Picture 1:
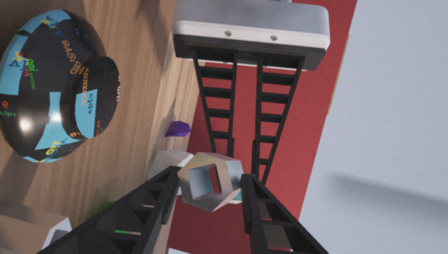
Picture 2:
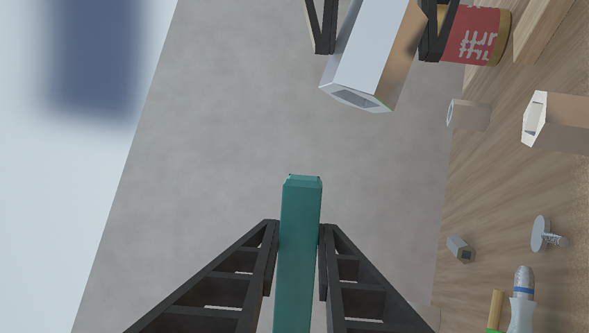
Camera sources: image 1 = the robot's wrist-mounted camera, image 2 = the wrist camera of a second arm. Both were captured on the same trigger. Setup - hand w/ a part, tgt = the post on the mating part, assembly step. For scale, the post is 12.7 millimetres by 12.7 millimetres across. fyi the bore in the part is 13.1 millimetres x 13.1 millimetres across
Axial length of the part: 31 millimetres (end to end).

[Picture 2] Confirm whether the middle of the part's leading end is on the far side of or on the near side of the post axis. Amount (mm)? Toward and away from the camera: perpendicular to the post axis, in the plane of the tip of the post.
Far side, 1.3 mm
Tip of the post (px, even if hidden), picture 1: [244, 183]
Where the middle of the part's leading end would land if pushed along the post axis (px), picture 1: [220, 182]
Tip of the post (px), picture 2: [303, 177]
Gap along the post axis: 26.5 mm
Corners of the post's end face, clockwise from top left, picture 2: [289, 173], [319, 176], [319, 181], [286, 179]
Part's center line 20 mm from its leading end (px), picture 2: [376, 41]
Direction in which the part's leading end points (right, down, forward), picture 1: [0.24, 0.10, 0.96]
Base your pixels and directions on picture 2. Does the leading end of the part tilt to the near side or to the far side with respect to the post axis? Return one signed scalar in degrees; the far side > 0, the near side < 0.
-12
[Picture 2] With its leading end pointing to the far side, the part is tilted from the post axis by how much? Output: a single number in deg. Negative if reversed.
-12
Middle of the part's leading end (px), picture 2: [354, 99]
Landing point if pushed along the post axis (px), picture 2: [347, 180]
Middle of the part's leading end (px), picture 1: [223, 177]
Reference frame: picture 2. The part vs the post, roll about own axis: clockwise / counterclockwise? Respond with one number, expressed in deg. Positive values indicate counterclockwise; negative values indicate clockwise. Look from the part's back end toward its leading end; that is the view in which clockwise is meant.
18
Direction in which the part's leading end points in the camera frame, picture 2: [-0.35, 0.93, -0.02]
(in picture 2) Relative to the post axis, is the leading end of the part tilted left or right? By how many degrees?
Left, 16°
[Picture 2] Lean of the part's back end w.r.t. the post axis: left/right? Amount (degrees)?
Right, 16°
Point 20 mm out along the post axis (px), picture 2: [308, 116]
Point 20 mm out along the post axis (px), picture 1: [249, 180]
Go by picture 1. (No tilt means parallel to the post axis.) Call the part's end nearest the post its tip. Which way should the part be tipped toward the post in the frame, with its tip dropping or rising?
dropping
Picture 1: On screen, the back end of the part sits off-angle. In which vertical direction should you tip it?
Up
